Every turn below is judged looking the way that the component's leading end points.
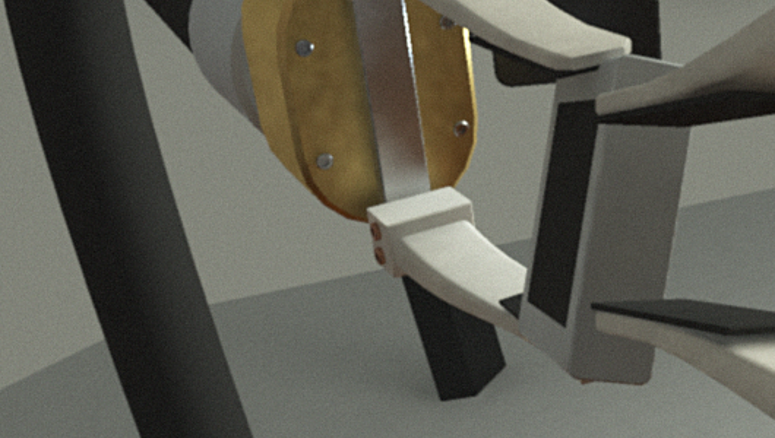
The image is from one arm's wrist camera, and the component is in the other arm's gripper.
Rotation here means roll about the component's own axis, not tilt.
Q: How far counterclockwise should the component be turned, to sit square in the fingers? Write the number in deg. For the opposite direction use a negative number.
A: -19
